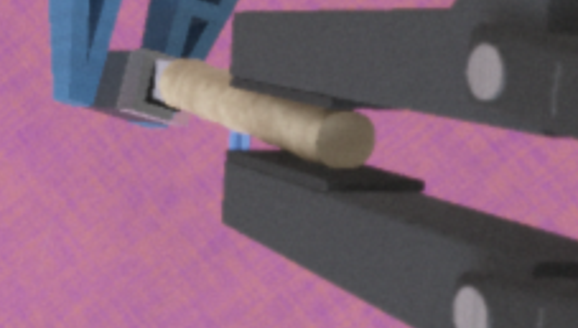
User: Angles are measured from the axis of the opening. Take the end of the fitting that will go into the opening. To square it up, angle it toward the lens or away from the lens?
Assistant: Away from the lens
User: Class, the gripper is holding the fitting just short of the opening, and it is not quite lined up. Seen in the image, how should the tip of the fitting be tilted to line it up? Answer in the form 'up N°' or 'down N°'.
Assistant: down 8.4°
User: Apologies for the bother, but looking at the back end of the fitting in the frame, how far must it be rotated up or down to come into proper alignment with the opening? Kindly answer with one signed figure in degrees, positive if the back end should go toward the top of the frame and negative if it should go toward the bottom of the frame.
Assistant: +8.4°
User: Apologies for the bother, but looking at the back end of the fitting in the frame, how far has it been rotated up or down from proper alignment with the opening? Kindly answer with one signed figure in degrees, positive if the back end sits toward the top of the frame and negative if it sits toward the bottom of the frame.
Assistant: -8.4°
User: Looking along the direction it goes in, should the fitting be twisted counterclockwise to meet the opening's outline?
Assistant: No.
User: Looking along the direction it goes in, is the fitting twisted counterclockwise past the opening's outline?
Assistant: Yes.
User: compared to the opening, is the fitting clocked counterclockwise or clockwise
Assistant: counterclockwise
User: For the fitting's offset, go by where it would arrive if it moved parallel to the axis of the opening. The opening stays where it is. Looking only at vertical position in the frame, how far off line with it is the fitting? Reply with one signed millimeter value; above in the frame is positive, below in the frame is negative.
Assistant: +1.4 mm
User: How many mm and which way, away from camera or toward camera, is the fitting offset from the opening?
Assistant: 0.9 mm toward the camera.
